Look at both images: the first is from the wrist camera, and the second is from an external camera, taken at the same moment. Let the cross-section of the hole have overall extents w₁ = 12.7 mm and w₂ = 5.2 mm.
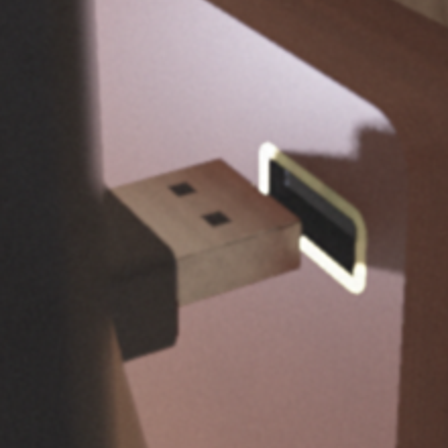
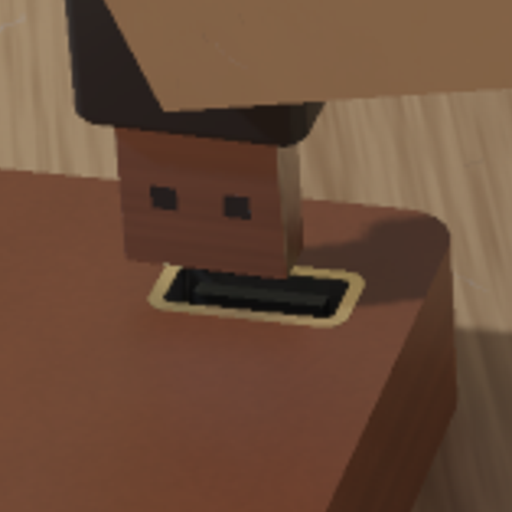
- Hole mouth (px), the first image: (310, 214)
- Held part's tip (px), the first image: (260, 210)
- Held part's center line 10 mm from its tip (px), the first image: (152, 242)
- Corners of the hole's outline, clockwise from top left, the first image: (267, 153), (358, 222), (355, 281), (267, 207)
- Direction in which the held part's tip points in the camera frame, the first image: [0.92, -0.20, 0.34]
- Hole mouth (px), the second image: (256, 291)
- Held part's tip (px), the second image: (214, 255)
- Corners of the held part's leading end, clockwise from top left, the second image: (143, 228), (305, 248), (287, 282), (124, 262)
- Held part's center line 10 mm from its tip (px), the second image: (206, 131)
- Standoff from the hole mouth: 2.9 mm
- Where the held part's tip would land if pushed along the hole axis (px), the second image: (217, 289)
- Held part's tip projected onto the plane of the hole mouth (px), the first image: (290, 202)

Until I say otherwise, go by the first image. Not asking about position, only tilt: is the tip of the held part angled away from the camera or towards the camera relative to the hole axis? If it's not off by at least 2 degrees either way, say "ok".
ok

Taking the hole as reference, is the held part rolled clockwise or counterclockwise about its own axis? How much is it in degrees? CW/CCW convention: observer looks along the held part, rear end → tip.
0.3 degrees clockwise

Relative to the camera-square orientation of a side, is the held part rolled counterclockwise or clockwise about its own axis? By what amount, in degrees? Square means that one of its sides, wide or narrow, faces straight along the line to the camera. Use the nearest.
35.0 degrees clockwise

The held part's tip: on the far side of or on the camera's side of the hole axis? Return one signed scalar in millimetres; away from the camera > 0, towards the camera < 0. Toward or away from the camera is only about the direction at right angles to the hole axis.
2.5

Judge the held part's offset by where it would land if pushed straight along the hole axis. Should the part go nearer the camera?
Yes

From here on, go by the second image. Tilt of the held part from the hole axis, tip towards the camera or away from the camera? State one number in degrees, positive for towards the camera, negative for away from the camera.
-1.2
